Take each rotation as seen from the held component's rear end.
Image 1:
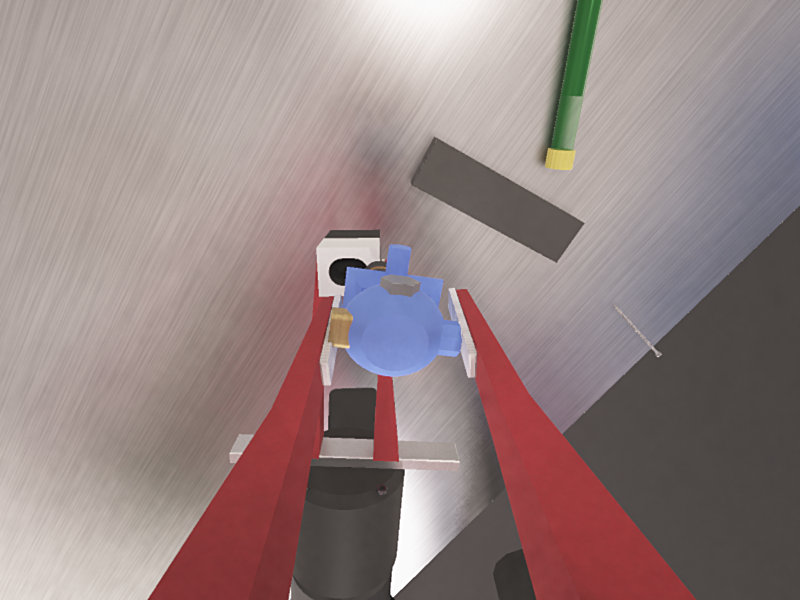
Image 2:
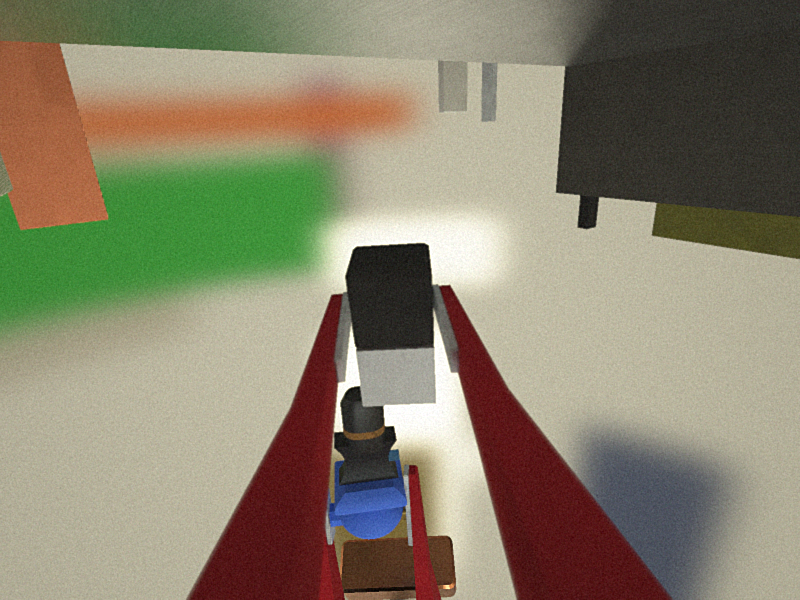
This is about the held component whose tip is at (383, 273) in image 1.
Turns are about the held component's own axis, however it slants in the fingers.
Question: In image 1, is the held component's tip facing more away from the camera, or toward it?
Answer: away
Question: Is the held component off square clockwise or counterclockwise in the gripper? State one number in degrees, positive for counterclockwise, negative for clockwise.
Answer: -11
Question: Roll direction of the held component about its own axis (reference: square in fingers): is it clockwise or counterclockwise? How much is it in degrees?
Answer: 11° clockwise
